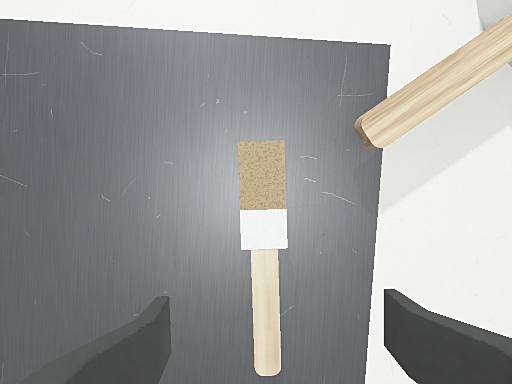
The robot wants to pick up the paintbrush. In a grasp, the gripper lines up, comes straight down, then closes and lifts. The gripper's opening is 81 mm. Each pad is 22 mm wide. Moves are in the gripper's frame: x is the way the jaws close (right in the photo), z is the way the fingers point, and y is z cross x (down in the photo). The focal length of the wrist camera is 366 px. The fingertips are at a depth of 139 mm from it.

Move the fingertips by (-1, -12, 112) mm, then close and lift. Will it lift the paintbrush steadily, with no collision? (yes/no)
yes

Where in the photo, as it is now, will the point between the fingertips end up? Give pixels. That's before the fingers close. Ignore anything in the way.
(261, 236)
